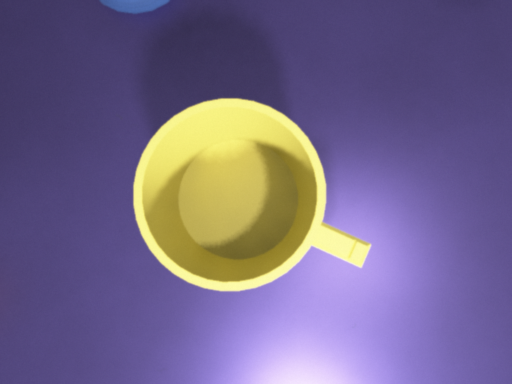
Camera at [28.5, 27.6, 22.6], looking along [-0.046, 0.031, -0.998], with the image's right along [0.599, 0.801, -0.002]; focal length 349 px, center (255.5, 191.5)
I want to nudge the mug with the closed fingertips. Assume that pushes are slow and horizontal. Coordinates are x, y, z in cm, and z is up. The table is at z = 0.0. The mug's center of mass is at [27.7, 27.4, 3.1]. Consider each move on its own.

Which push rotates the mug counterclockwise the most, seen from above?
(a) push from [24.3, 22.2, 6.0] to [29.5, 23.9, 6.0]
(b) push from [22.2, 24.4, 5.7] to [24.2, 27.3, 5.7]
(a)
